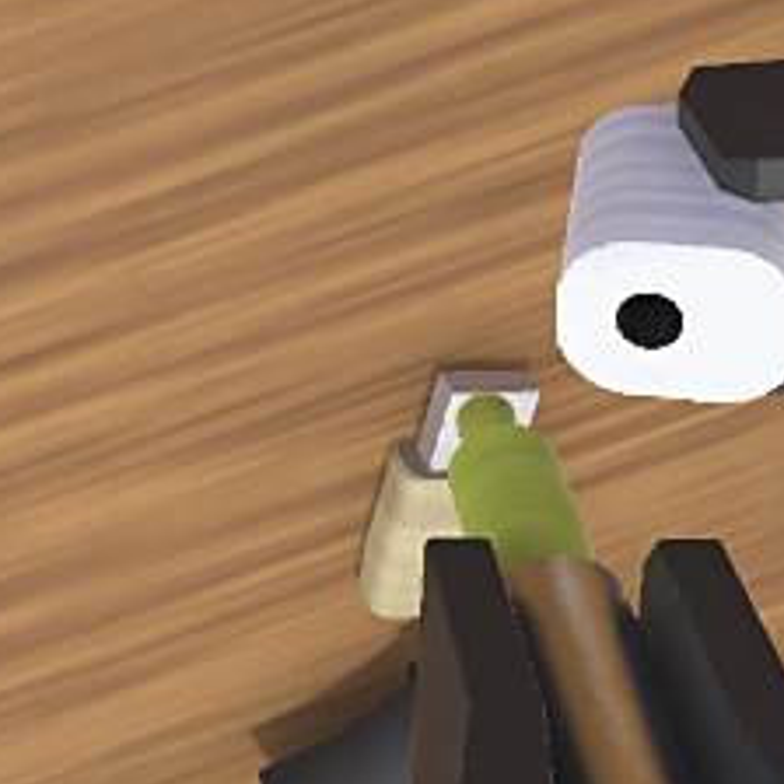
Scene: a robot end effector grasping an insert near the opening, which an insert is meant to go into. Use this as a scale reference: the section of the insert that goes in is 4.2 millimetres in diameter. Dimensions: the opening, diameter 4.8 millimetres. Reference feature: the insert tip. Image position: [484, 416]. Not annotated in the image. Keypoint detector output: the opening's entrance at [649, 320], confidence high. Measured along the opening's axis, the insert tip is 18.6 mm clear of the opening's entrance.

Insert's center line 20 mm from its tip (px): [547, 602]
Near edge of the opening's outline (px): [653, 294]
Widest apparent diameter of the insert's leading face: 60 px
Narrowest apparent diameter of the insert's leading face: 49 px
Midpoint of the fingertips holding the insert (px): [556, 643]
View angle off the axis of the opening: 31.3 deg
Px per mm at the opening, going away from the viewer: 11.1
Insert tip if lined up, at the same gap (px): [638, 459]
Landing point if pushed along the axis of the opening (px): [510, 283]

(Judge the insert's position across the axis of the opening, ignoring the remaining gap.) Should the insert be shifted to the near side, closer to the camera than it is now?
No

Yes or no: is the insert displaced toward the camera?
Yes
